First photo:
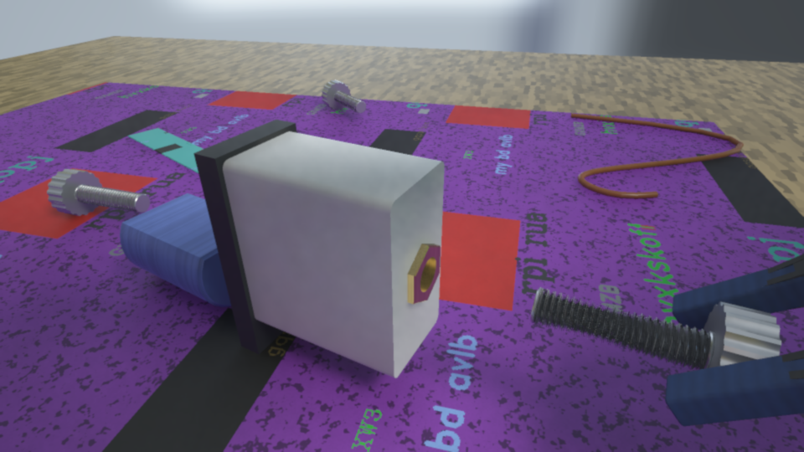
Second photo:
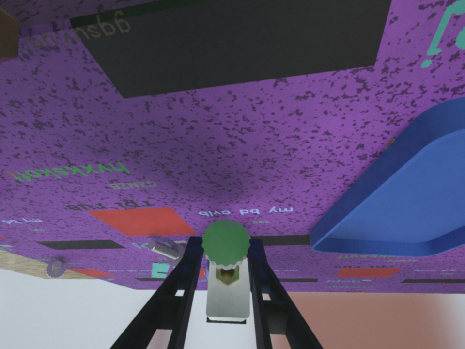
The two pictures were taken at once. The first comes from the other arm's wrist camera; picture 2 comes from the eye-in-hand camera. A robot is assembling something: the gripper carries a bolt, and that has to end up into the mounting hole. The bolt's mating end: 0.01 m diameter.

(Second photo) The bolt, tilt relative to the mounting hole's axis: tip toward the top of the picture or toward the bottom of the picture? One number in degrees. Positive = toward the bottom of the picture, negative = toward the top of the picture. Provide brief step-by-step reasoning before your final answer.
Tip at [227, 262]
30 mm back along its center line: [226, 250]
If it were straight, that would be at [228, 250]
The difference has a component of 0.6 px toward the bottom of the picture
At about 1.82 px/mm, that's 0.6 / 1.82 = 0.3 mm
Its rear end leans asin(0.3 / 30) = 1° that way, so its tip points toward the top of the picture
Answer: -1

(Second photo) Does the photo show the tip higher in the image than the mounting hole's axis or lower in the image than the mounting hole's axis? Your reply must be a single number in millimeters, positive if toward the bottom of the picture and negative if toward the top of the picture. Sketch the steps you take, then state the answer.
Tip at [227, 262], mounting hole at [227, 271]
Gap along the axis ≈ 30.5 mm
Pushed straight in, it lands at [226, 271]
Its miss has a component of 0.3 px toward the bottom of the picture
Scale that way ≈ 1.41 px/mm
Offset = 0.3 / 1.41 = 0.2 mm
Answer: +0.2

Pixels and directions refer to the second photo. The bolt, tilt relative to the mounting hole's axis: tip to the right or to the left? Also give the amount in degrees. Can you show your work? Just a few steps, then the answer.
Tip at [227, 262]
30 mm back along its center line: [226, 250]
If it were straight, that would be at [228, 250]
The difference has a component of 1.7 px to the left
At about 1.81 px/mm, that's 1.7 / 1.81 = 0.9 mm
Its rear end leans asin(0.9 / 30) = 2° that way, so its tip points to the right
Answer: right, 2 degrees
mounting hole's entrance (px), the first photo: [428, 274]
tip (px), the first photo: [535, 304]
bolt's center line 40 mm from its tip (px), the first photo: [711, 353]
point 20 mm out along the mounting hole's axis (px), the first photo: [495, 295]
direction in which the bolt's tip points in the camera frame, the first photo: [-0.89, -0.21, 0.40]
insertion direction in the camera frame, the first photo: [-0.88, -0.24, 0.41]
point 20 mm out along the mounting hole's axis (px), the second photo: [228, 265]
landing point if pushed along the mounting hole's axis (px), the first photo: [429, 272]

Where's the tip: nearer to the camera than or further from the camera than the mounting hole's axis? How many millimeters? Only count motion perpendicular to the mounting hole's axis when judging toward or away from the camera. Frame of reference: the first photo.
further, 0.5 mm

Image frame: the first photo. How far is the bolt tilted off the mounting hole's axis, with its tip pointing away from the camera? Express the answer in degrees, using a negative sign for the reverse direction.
-1
